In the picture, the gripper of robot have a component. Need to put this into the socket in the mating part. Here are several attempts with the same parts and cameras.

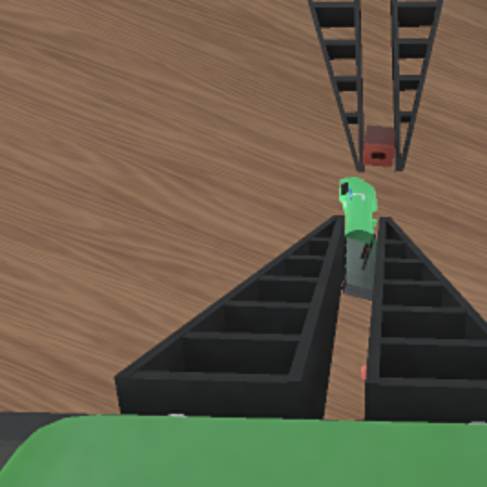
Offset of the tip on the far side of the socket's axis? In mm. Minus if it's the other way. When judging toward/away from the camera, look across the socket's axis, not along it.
5.7

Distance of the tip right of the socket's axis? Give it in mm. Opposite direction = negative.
-5.5
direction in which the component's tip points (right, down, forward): [-0.08, -0.38, 0.92]

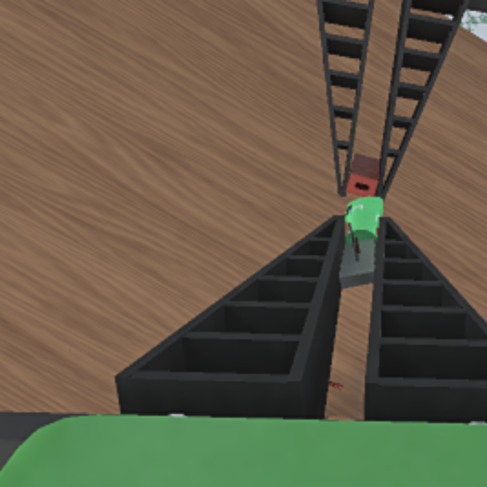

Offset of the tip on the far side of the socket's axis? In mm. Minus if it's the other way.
-2.4

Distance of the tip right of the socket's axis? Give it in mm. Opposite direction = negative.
1.6
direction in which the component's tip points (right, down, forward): [-0.05, -0.28, 0.96]

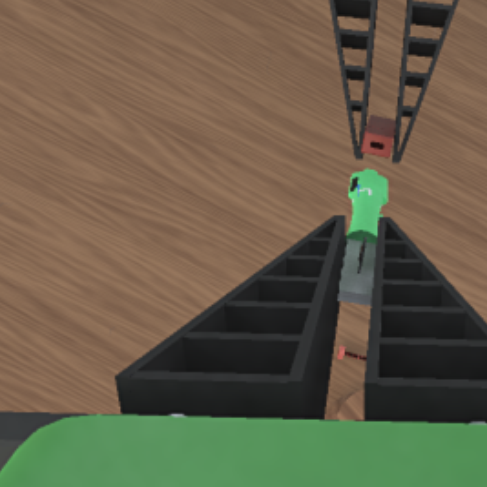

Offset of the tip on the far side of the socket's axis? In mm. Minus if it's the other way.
2.5
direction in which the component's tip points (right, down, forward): [-0.02, -0.43, 0.90]

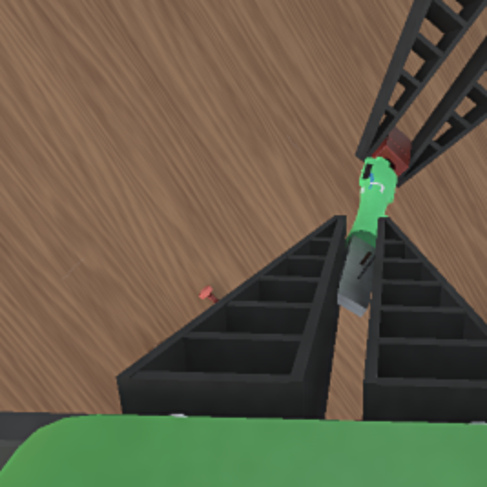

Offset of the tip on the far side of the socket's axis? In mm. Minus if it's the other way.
-1.4

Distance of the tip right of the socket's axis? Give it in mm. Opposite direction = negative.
-2.0
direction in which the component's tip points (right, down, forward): [0.05, -0.48, 0.88]

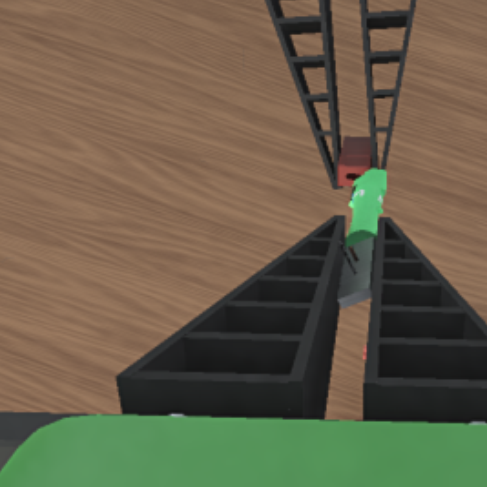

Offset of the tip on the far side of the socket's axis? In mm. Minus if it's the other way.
-3.0

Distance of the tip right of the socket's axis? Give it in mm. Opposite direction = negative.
5.0
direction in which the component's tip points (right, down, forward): [-0.02, -0.43, 0.90]

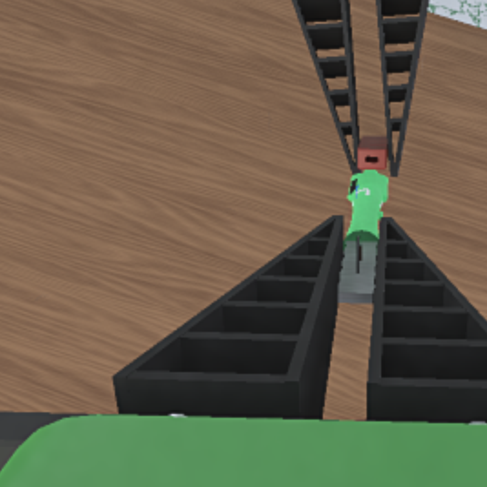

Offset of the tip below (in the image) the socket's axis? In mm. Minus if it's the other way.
-1.8

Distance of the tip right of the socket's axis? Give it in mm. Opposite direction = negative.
1.3
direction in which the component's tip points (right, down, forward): [-0.02, -0.43, 0.90]

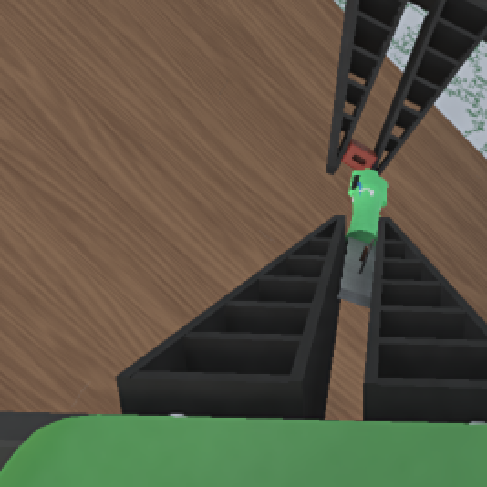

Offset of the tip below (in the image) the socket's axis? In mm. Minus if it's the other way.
1.3

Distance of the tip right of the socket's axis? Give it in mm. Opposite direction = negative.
3.1
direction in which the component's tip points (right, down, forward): [-0.02, -0.43, 0.90]

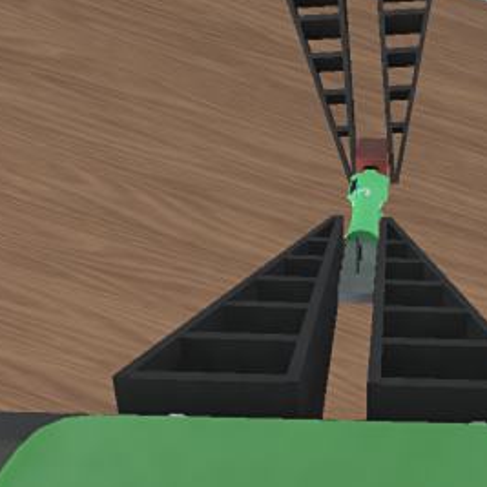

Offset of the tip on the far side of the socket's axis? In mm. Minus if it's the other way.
0.0

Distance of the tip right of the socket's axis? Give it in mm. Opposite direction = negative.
0.0
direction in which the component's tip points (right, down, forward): [-0.02, -0.43, 0.90]
